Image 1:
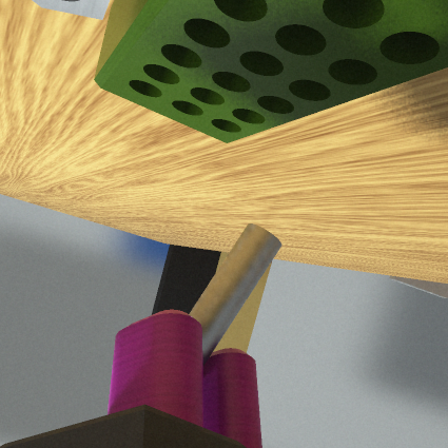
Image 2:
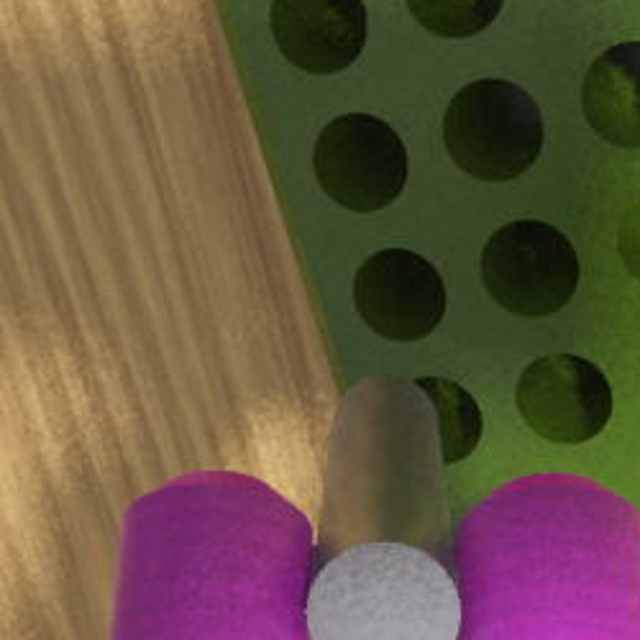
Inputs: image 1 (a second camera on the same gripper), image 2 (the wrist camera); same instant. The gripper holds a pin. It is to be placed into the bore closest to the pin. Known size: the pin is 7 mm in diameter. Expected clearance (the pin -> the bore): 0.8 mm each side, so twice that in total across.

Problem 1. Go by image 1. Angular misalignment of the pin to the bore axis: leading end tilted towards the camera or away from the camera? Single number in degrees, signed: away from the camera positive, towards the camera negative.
8
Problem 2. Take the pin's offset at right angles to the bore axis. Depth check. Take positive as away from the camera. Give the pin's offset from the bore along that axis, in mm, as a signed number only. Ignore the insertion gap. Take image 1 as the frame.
+1.0
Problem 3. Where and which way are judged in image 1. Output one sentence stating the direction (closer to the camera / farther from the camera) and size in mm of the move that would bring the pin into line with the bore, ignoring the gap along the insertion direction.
Move it 1.0 mm closer to the camera.
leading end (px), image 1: [264, 235]
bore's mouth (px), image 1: [300, 40]
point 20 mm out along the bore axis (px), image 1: [267, 161]
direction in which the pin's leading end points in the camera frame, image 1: [0.55, -0.84, 0.02]
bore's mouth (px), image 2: [529, 268]
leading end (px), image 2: [385, 426]
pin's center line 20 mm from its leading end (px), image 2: [384, 526]
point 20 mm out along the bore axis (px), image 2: [469, 348]
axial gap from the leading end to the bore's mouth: 31.9 mm
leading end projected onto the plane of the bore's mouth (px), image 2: [497, 283]
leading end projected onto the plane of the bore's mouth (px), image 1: [316, 47]
